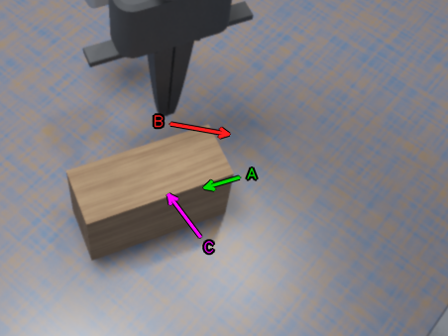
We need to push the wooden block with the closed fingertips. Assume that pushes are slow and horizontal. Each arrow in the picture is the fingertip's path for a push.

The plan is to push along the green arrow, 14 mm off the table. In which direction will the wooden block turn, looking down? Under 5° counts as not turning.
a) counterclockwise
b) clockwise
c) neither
c
